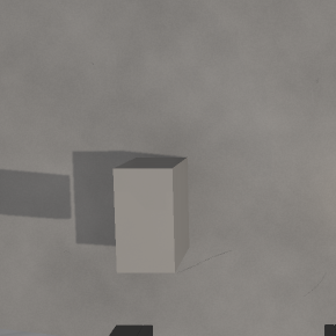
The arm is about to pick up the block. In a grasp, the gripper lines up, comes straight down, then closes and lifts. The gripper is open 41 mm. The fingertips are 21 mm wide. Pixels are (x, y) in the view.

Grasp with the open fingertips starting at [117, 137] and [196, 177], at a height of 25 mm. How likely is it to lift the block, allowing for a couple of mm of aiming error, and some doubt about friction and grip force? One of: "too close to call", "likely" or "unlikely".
too close to call
